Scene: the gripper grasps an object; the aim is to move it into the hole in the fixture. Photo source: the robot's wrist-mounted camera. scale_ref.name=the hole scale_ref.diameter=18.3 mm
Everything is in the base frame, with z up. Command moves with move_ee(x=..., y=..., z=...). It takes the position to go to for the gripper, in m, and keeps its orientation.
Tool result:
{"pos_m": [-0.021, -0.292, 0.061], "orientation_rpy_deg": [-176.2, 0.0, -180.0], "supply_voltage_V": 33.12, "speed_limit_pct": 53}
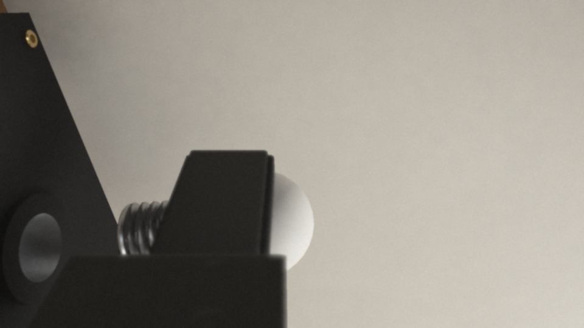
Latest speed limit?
53%

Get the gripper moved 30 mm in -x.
move_ee(x=-0.051, y=-0.292, z=0.061)
